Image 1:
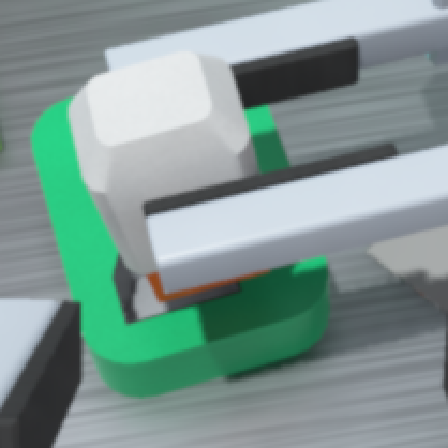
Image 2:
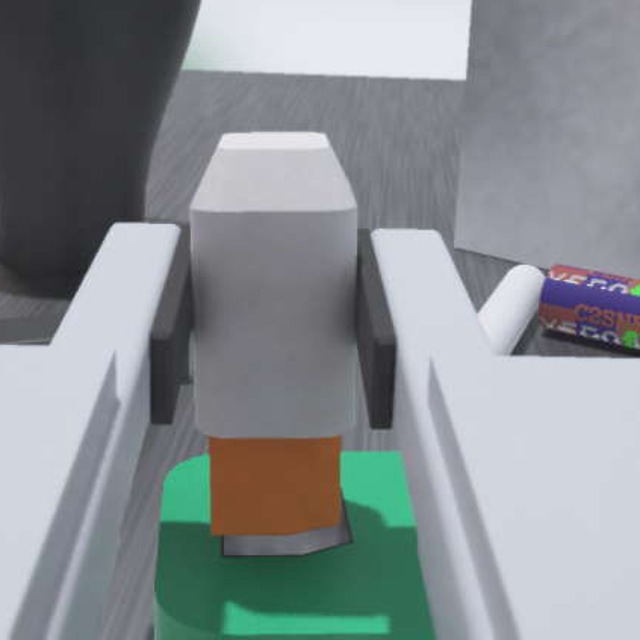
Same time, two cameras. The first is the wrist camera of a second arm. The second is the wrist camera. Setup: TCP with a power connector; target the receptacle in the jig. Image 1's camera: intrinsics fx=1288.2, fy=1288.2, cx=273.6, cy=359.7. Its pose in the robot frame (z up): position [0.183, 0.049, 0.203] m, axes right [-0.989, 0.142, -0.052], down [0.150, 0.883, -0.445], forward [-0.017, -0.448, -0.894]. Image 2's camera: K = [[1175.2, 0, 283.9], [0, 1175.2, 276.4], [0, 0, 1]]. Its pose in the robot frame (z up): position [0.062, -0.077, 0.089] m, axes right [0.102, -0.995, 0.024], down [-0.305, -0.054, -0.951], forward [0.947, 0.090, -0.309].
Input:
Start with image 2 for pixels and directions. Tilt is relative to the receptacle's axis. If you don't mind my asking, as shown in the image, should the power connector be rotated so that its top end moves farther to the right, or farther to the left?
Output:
Its top end should move 2° farther to the right.

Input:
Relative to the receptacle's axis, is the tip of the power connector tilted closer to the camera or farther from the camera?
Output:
closer

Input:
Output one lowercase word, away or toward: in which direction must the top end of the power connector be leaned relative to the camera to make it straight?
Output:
toward

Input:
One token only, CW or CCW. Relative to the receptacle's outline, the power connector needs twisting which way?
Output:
CCW

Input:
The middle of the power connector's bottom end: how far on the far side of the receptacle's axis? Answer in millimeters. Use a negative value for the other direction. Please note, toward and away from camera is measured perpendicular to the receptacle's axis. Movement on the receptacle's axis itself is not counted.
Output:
-6

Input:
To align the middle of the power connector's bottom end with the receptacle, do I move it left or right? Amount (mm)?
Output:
right, 1 mm

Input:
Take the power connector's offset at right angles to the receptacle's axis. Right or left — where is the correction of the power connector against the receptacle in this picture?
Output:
Right

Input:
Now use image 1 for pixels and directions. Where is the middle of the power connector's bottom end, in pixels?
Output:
(204, 250)

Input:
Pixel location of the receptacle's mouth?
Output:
(171, 269)

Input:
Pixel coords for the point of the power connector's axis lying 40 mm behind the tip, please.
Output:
(154, 113)

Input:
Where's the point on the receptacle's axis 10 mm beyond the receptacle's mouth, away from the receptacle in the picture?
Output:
(164, 238)

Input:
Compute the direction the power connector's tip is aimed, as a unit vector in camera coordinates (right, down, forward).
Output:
[0.13, 0.40, 0.91]

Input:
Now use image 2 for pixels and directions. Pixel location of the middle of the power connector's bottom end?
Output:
(276, 501)

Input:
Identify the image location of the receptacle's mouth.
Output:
(284, 514)

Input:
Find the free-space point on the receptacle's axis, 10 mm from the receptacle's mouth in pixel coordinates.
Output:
(286, 443)

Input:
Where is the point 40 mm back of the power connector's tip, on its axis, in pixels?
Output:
(273, 174)

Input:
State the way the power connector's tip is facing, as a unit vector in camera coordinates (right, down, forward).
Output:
[0.01, 0.97, 0.23]

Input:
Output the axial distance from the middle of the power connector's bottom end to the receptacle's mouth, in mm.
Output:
5 mm

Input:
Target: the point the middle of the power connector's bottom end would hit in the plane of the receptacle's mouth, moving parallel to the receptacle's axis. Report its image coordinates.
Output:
(275, 538)

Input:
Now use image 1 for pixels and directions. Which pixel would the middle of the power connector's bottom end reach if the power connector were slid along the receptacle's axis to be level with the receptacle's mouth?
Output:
(207, 265)

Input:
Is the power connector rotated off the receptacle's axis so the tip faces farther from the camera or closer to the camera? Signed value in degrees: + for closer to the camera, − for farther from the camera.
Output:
-2
